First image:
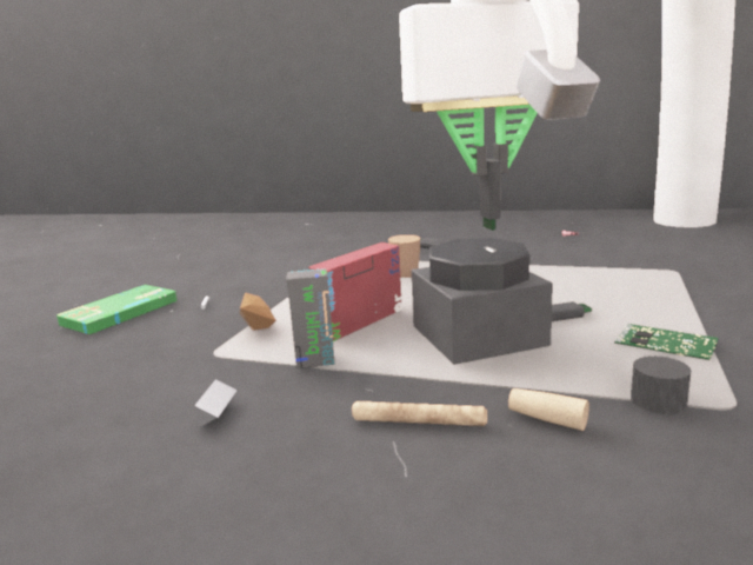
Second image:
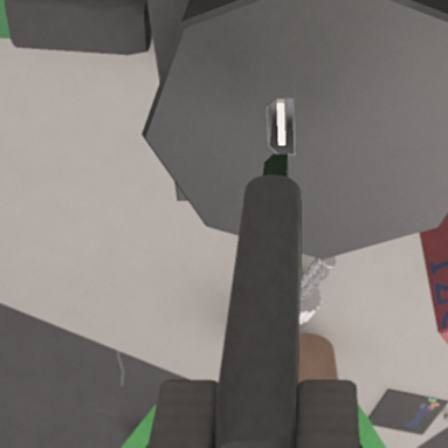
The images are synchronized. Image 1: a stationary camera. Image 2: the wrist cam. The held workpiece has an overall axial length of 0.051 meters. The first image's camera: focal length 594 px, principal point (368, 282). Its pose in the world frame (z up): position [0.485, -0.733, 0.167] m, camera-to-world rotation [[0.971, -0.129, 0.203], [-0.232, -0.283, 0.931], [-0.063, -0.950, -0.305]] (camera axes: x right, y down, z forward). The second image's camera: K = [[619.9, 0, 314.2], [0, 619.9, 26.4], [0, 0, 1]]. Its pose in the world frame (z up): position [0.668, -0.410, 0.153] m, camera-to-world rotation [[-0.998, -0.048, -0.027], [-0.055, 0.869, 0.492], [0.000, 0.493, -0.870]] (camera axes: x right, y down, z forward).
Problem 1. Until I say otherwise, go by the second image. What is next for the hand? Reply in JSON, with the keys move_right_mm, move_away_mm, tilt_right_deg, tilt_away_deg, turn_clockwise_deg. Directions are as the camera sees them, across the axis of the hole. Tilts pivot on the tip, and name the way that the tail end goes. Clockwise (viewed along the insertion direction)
{"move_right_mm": 0.0, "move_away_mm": -0.3, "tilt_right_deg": 0, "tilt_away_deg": 0, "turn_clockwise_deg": 0}

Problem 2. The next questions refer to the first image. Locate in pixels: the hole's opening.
(490, 248)

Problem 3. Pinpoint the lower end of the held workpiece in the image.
(490, 228)

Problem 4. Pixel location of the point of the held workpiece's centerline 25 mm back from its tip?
(490, 195)

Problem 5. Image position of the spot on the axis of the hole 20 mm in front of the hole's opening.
(490, 223)

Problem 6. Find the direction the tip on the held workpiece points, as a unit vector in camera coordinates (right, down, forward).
[0.06, 0.95, 0.30]

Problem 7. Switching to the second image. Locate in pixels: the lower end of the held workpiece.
(276, 180)

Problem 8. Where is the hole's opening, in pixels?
(281, 127)

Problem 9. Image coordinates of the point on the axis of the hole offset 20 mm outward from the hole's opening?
(275, 195)

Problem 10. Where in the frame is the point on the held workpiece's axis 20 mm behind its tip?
(270, 267)

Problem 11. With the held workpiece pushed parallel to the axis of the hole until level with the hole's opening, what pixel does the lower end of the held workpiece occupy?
(280, 128)

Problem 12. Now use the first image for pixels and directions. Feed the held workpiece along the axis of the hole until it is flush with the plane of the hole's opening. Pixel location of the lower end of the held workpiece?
(490, 248)
